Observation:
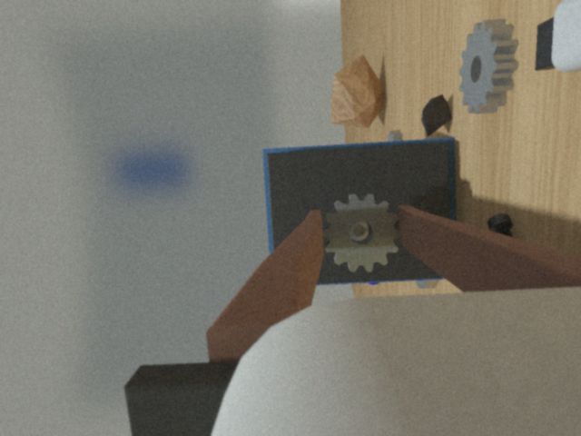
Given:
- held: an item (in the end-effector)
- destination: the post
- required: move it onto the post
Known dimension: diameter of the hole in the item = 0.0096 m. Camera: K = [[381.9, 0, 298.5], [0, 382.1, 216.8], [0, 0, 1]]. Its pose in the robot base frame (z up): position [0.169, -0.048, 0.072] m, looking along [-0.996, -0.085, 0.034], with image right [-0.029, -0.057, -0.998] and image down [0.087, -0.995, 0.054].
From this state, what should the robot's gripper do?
It's lined up and straight, so guide it straight on.
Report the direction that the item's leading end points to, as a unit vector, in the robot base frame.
[-1.00, 0.00, -0.01]
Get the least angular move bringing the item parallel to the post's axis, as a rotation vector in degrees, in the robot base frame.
[0, 0, 0]
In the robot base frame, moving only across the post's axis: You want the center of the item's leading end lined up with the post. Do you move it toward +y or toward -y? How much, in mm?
0 mm
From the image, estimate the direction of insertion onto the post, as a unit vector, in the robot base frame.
[-1.00, 0.00, 0.00]
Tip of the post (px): (358, 230)
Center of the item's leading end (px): (359, 231)
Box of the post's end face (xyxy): [352, 224, 365, 236]
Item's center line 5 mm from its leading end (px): (360, 232)
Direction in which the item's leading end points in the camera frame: [0.03, -0.09, 1.00]
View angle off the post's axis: 10 degrees
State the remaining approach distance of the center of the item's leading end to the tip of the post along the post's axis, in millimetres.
Unclear from nearly end-on: probably 0 to 17 mm. A side view would help.
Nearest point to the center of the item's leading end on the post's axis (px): (359, 231)
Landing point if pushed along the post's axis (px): (358, 230)
